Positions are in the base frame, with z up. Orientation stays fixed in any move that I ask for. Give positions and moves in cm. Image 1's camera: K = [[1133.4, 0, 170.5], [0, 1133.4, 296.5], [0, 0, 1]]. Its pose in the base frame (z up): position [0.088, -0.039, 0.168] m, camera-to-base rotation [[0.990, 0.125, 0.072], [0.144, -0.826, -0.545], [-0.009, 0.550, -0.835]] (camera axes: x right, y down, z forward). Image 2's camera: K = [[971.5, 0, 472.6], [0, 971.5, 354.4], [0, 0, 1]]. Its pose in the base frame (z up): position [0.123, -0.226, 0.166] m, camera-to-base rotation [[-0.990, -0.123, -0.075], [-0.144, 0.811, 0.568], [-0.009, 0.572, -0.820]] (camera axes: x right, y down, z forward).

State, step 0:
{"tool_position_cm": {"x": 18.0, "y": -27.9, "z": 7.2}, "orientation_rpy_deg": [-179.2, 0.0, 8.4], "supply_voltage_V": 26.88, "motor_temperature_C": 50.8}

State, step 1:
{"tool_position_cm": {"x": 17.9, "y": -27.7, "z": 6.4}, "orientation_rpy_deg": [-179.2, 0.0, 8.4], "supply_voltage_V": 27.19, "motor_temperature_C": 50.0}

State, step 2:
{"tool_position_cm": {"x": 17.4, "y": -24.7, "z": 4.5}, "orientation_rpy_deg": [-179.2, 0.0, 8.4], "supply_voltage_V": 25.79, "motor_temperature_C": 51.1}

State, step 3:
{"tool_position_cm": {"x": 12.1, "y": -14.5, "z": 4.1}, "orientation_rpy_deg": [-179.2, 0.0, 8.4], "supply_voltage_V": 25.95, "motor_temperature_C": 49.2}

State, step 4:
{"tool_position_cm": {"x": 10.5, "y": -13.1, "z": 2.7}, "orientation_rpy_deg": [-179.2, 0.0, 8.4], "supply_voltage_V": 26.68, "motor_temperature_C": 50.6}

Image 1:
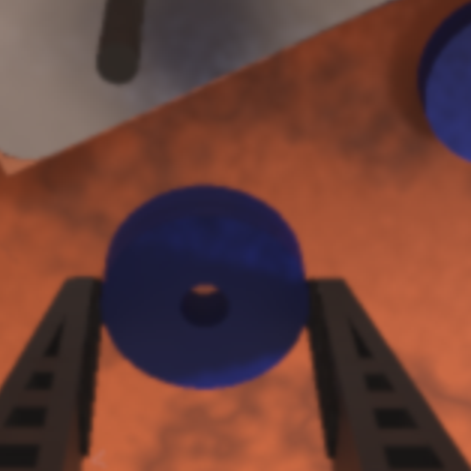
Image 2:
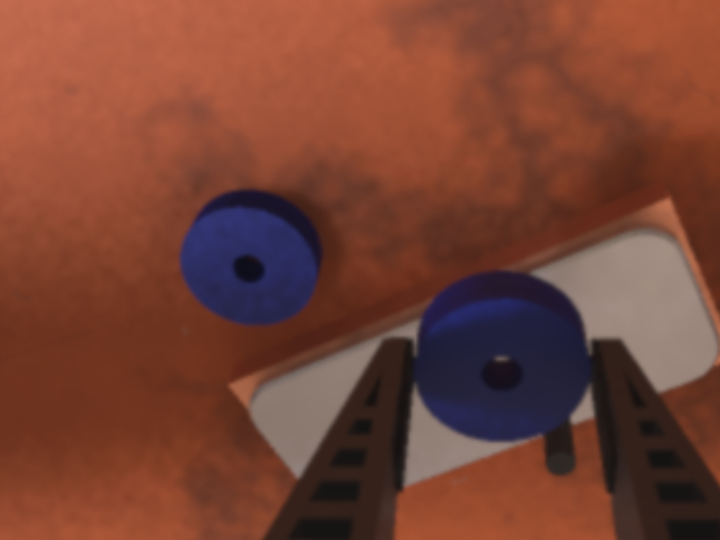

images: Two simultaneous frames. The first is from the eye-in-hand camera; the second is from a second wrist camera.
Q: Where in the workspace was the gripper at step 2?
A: {"x": 17.4, "y": -24.7, "z": 4.5}

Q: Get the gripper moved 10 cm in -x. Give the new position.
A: {"x": 0.5, "y": -13.1, "z": 2.7}
